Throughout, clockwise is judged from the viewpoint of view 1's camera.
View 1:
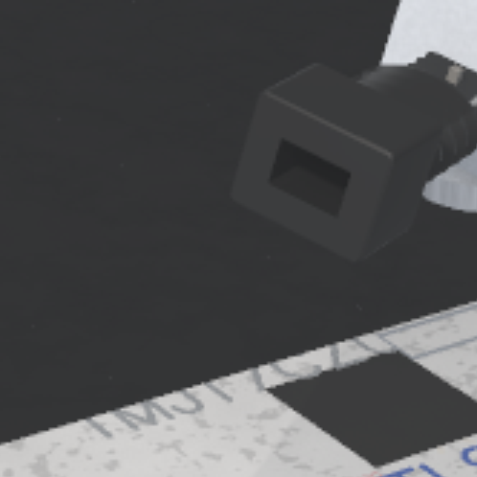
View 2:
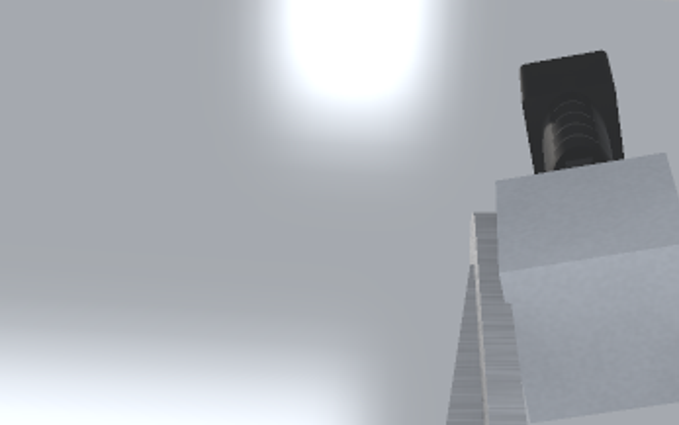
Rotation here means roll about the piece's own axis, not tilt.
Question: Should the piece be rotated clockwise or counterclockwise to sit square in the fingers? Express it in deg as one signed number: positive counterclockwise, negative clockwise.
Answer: 13
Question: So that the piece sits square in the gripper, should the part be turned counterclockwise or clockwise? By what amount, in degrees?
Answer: counterclockwise, 13 degrees
